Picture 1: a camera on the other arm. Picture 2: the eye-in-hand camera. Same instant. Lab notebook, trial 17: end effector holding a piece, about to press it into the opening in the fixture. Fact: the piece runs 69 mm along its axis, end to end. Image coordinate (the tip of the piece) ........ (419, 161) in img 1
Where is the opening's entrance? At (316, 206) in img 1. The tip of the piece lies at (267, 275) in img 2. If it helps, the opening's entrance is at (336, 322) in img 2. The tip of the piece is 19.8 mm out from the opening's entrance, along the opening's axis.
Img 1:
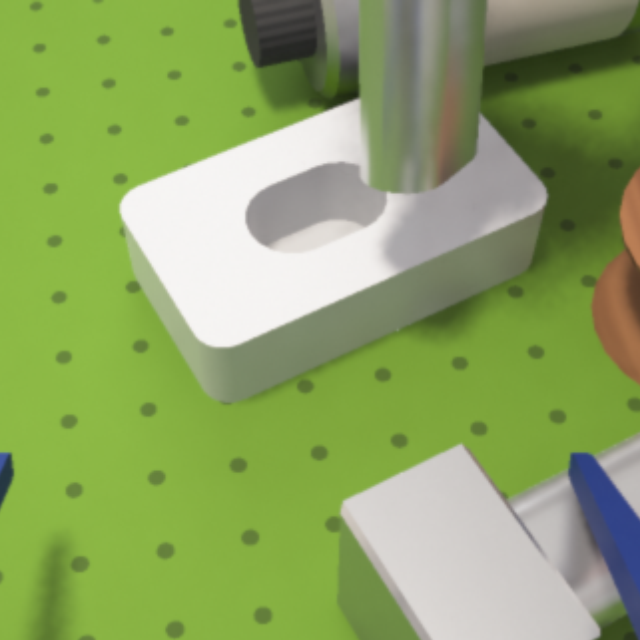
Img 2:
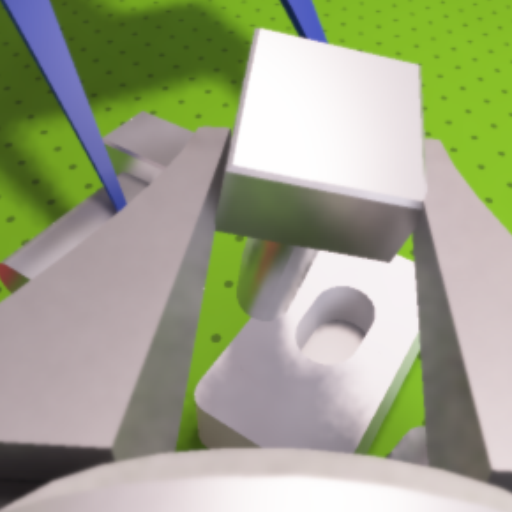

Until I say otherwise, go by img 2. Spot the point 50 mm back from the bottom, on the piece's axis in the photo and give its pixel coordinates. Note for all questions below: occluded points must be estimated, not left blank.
(311, 169)

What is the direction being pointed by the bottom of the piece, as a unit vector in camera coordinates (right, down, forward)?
[-0.24, 0.63, 0.74]

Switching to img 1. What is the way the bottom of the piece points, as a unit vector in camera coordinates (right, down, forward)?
[0.04, 0.75, 0.65]

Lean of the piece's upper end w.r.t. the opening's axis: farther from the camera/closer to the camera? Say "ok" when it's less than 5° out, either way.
Farther

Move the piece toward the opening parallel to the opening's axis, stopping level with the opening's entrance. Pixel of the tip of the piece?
(410, 242)

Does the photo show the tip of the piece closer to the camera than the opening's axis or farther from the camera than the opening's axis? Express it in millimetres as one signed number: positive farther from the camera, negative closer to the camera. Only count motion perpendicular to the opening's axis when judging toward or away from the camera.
-7.9

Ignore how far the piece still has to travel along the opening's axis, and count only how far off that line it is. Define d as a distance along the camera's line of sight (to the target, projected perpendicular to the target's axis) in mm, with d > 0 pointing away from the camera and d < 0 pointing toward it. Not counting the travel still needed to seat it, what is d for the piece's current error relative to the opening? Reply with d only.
-7.9

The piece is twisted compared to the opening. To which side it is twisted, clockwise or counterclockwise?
Counterclockwise

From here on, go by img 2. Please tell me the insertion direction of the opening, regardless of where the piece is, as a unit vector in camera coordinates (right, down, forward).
[-0.05, 0.83, 0.56]

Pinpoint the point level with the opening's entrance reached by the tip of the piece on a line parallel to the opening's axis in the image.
(267, 324)

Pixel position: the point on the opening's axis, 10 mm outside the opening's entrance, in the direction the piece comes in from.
(338, 299)
